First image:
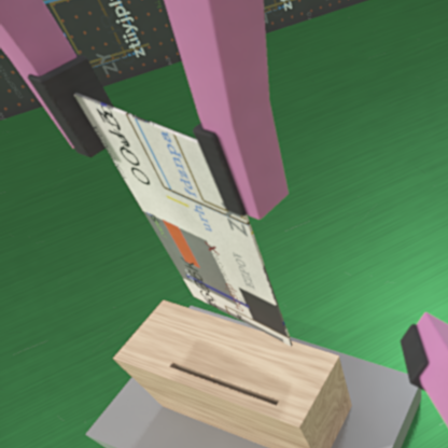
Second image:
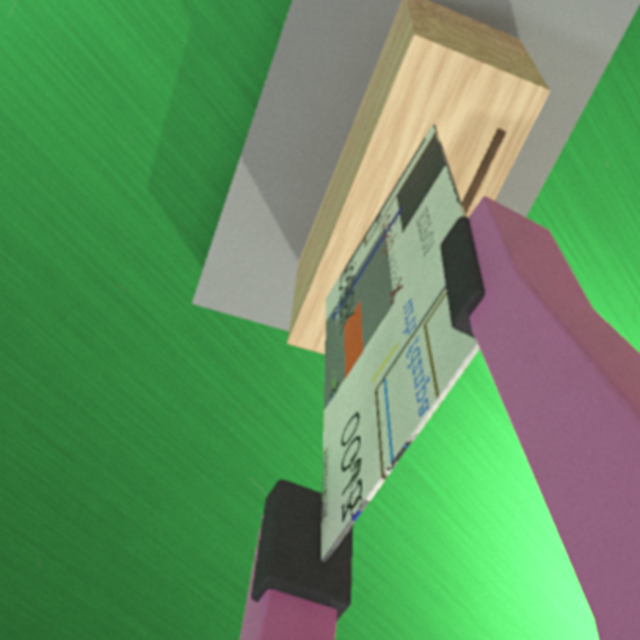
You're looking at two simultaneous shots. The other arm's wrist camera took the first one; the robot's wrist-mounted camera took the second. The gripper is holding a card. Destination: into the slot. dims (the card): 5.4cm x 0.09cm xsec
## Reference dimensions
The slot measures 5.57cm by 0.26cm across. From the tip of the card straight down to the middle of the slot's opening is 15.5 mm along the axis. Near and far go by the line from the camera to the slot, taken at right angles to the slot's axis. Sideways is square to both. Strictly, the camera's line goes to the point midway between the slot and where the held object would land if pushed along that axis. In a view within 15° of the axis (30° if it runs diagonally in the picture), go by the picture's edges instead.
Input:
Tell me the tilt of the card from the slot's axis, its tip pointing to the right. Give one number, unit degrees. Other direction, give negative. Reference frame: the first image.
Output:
-1
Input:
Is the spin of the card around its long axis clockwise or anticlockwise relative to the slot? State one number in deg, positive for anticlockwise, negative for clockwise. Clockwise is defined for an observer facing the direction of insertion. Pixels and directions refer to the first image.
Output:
-8
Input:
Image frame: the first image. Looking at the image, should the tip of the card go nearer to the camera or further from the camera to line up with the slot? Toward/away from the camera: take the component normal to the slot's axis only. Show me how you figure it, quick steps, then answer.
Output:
The first image: tip at [241, 319], slot at [222, 382]
The second image: tip at [378, 215], slot at [458, 218]
Let g be the gap along the axis, d the offset away from the first image's camera, and s the offset to the right in the first image
s ≈ 20.5 mm
In the first image it looks 18.2 mm out along the axis: 0.62 g + 0.78 d - 0.06 s = 18.2
In the second image it looks -19.4 mm across the axis (right is positive): -0.93 d - 0.38 s = -19.4
Solving: g = 15.6 mm, d = 12.5 mm
Answer: nearer
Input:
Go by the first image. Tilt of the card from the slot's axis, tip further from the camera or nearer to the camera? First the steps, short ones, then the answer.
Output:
Tip at [241, 319]
50 mm back along its center line: [196, 228]
If it were straight, that would be at [191, 225]
The difference has a component of 5.0 px nearer to the camera
At about 1.91 px/mm, that's 5.0 / 1.91 = 2.6 mm
Its rear end leans asin(2.6 / 50) = 3° that way, so its tip points further from the camera
Answer: further
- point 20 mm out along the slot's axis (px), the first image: [203, 356]
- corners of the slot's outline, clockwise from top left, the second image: [497, 127], [506, 131], [423, 300], [415, 297]
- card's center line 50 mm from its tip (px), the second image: [390, 324]
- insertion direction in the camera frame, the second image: [-0.09, -0.51, 0.85]
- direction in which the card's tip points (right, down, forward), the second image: [-0.12, -0.48, 0.87]
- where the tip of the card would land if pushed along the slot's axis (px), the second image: [377, 188]
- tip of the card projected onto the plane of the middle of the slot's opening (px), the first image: [252, 341]
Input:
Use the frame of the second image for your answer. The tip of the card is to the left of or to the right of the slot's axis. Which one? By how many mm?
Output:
left, 20.7 mm
